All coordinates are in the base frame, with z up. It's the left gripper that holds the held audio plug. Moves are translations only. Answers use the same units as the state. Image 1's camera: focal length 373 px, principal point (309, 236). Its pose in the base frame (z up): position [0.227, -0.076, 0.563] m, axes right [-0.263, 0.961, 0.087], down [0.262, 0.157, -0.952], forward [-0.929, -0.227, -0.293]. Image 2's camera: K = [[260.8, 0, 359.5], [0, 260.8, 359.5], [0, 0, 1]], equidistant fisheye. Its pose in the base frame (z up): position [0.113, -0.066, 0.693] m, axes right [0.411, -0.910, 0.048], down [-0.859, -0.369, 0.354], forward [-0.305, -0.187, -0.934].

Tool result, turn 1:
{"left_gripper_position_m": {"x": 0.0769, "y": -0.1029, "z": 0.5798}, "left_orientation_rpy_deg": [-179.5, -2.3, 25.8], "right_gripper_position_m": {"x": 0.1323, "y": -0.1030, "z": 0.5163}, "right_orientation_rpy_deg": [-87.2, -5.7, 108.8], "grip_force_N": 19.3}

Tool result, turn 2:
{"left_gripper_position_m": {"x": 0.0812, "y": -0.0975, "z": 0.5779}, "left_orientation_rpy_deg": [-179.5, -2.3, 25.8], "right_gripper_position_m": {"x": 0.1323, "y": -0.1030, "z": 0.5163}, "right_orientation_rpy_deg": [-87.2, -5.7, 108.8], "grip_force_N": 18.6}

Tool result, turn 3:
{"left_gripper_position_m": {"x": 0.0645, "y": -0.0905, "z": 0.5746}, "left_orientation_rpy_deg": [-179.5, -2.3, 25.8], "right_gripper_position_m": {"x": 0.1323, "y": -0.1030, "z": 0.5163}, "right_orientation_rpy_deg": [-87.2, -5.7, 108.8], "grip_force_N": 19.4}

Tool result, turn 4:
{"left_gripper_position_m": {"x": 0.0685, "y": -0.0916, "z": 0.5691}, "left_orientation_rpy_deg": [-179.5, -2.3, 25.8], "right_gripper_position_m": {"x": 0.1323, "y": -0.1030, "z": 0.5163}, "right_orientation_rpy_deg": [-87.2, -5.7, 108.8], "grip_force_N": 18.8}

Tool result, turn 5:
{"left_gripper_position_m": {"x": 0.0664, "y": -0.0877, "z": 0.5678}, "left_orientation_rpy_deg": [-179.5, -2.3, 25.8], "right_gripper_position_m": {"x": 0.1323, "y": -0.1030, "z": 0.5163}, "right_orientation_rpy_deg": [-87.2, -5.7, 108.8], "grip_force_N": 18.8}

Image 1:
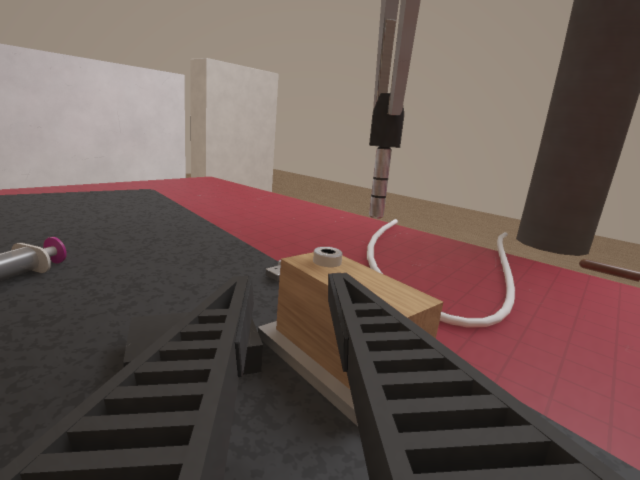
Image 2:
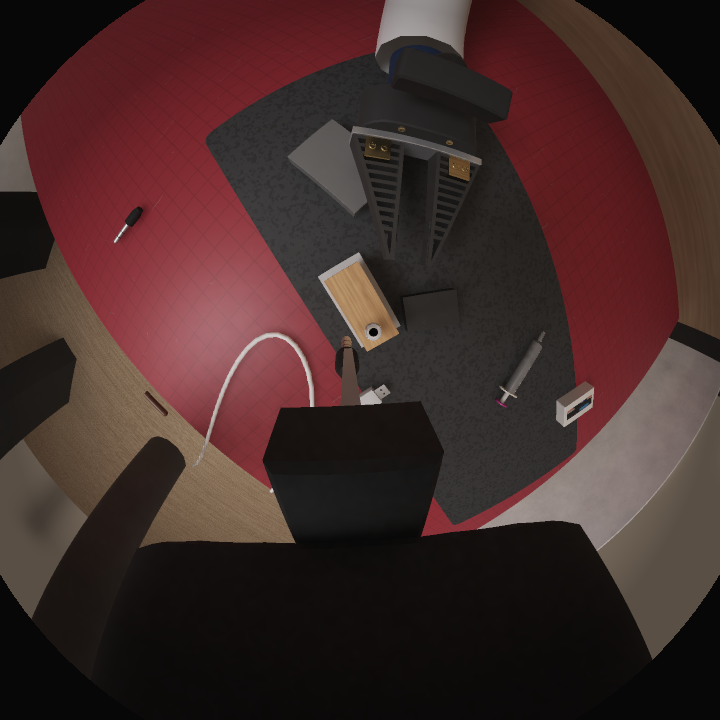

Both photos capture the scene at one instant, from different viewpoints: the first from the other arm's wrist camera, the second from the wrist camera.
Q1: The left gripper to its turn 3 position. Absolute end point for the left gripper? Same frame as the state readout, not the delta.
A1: {"x": 0.0645, "y": -0.0905, "z": 0.5746}
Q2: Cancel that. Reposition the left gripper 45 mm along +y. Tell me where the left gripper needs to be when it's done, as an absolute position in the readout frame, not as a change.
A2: {"x": 0.0664, "y": -0.0427, "z": 0.5678}
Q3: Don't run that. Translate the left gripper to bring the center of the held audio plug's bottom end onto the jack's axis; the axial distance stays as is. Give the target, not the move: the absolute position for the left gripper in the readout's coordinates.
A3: {"x": 0.0755, "y": -0.1053, "z": 0.5678}
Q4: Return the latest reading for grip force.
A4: 18.8 N
